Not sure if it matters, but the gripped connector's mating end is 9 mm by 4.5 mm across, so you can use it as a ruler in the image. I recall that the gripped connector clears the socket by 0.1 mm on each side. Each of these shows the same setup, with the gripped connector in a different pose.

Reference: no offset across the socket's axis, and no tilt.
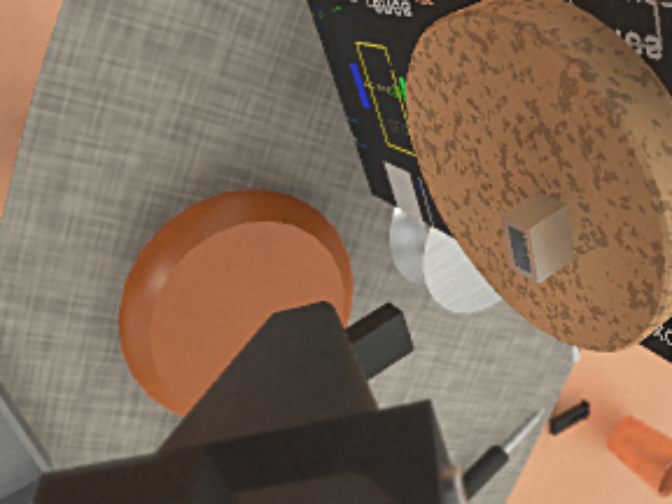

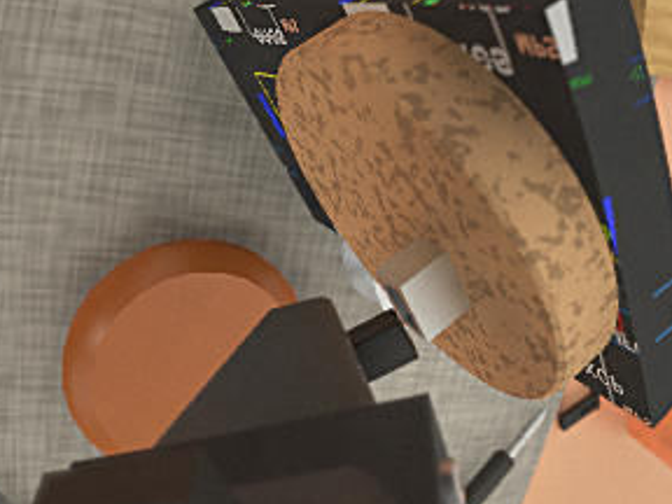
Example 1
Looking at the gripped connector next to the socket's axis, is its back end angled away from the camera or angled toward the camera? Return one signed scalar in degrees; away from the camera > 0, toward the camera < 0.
18
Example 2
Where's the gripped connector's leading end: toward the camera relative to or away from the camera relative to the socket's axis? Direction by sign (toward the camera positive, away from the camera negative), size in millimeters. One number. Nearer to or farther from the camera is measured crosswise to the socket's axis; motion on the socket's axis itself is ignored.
0.1
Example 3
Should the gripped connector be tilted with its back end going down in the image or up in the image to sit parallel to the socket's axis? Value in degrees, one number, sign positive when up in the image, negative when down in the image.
-12
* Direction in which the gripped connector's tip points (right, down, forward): [0.88, -0.45, -0.14]

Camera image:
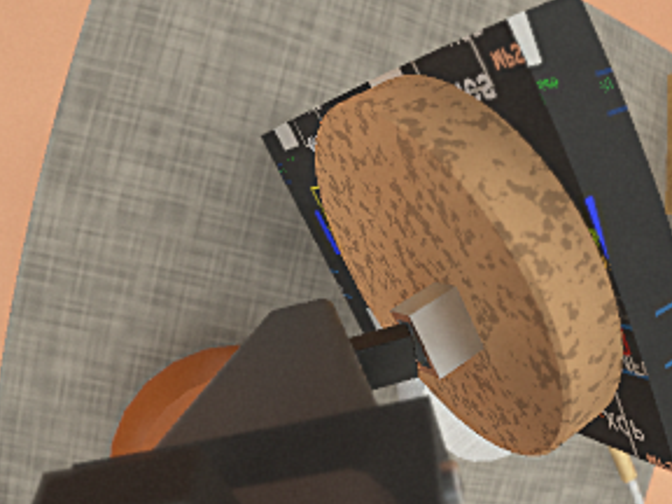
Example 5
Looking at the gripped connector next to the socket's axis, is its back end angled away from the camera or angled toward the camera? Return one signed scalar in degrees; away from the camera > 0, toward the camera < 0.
10
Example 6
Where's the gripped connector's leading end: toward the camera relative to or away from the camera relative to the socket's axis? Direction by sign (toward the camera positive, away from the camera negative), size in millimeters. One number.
1.5
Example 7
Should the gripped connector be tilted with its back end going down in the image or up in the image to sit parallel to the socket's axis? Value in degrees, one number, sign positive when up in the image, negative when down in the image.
-18
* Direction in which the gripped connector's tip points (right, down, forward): [0.96, -0.26, 0.06]

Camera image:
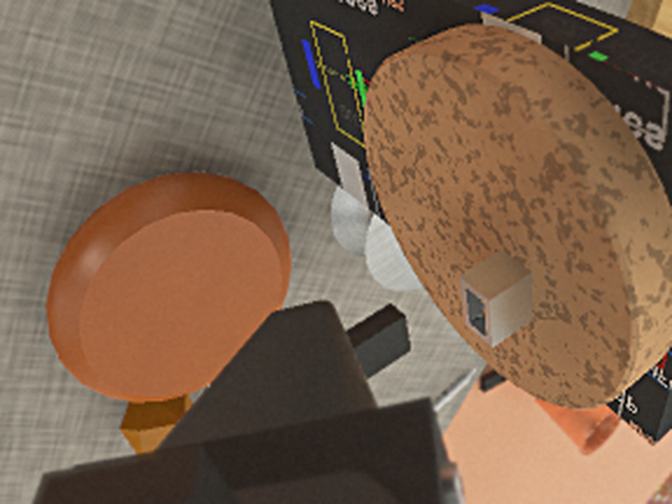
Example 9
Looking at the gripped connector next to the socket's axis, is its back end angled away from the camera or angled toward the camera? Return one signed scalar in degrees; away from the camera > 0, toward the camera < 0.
-3
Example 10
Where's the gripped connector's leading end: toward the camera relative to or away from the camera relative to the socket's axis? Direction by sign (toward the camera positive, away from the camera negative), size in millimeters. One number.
-2.4
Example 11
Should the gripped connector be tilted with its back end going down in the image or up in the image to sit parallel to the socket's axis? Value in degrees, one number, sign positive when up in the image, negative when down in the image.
0
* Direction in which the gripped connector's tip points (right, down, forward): [0.81, -0.51, 0.31]

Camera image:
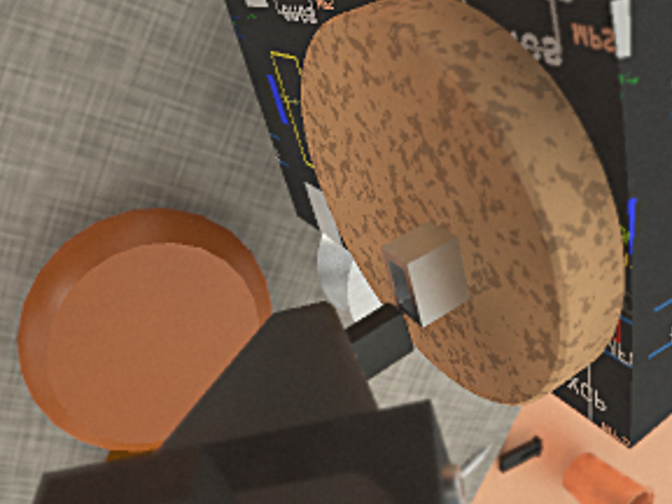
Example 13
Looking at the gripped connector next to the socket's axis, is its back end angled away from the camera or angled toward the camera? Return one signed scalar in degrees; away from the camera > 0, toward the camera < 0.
2
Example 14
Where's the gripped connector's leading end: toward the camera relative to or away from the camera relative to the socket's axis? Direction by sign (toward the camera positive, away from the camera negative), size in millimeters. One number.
-7.8
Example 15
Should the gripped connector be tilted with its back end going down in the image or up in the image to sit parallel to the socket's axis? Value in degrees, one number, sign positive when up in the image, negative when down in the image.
2
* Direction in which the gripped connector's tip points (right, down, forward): [0.82, -0.52, 0.25]

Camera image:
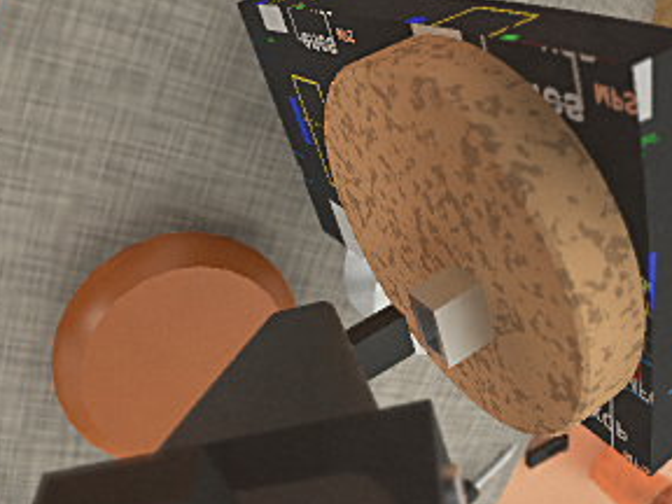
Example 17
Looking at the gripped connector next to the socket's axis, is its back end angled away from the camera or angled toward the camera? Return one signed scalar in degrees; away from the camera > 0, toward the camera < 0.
2
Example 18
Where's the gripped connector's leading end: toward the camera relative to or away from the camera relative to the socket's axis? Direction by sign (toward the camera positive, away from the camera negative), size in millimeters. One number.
-4.1
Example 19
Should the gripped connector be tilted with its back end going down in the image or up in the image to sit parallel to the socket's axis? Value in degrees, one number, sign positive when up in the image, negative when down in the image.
-1
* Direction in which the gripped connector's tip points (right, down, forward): [0.85, -0.49, 0.21]
